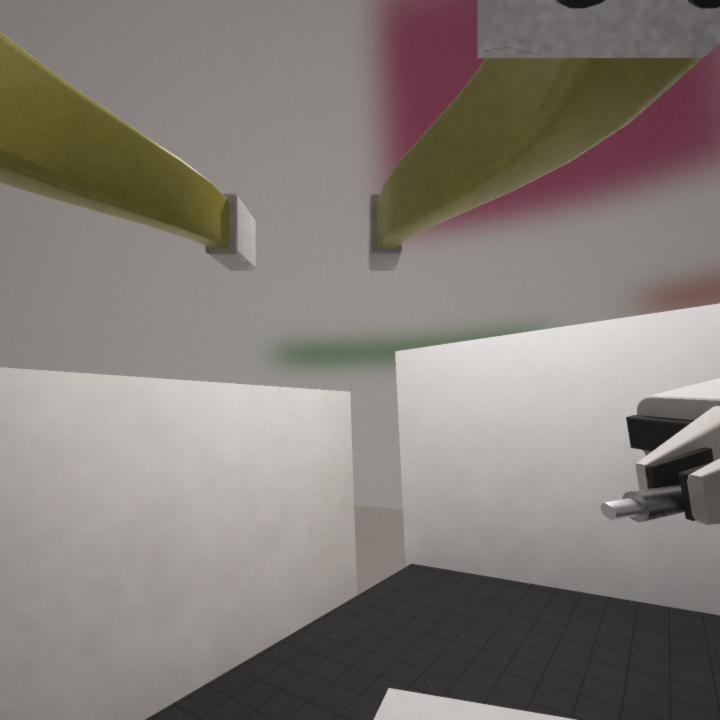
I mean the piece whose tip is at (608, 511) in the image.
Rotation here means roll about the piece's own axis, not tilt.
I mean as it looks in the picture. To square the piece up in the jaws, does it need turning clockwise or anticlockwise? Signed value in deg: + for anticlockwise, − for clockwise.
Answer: 16
